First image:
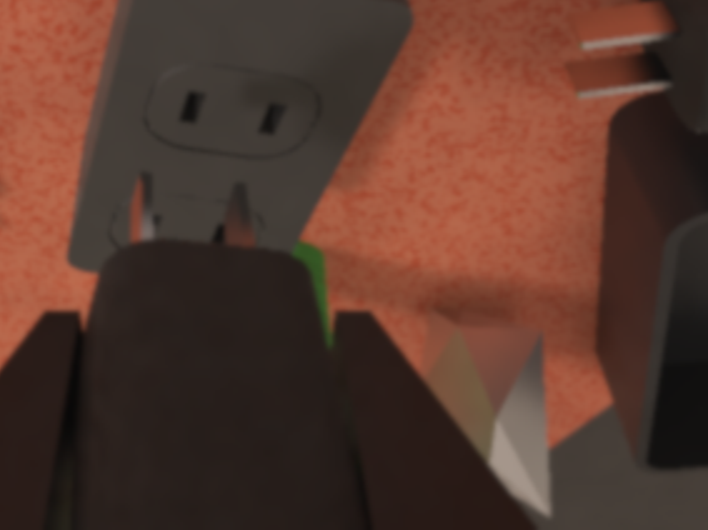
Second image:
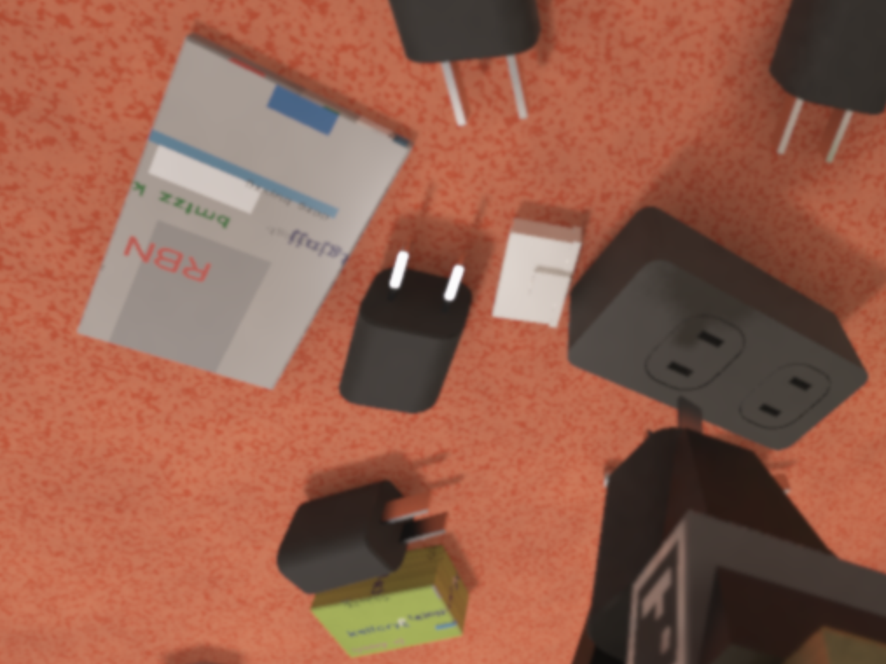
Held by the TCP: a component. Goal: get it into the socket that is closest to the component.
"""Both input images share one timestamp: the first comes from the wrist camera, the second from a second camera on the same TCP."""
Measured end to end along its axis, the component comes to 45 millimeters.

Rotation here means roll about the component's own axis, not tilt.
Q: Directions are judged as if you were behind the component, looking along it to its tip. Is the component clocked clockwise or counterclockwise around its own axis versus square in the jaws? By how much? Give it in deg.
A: 13° clockwise
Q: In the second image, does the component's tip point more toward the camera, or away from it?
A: Away
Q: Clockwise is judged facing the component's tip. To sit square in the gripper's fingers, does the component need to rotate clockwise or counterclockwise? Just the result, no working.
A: Clockwise
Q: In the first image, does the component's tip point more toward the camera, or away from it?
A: Away
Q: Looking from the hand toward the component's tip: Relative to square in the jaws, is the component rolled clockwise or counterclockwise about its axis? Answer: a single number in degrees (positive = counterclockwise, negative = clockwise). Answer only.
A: -13
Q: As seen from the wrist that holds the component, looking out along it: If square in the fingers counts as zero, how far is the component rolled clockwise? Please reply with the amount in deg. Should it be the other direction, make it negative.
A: 13
